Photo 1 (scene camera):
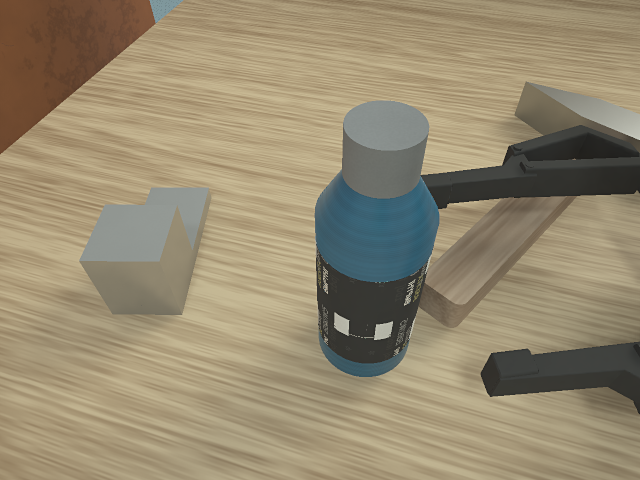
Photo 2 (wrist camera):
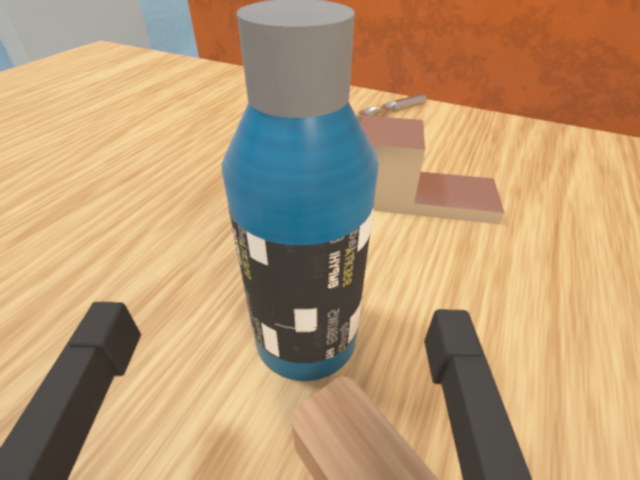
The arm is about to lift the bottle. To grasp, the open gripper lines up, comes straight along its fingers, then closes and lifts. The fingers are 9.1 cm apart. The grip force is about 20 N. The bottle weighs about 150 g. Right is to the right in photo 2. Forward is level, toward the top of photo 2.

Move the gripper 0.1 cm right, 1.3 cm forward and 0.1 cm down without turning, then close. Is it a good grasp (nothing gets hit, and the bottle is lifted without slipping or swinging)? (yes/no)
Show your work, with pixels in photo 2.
Open fingertips: (153, 288) and (424, 294)
Their height above the table: 5.7 cm
Way in: clear.
The fingers overlap it by 0.3 cm from their tips.
They only catch its edge, so the first finger pushes it aside.
Answer: no
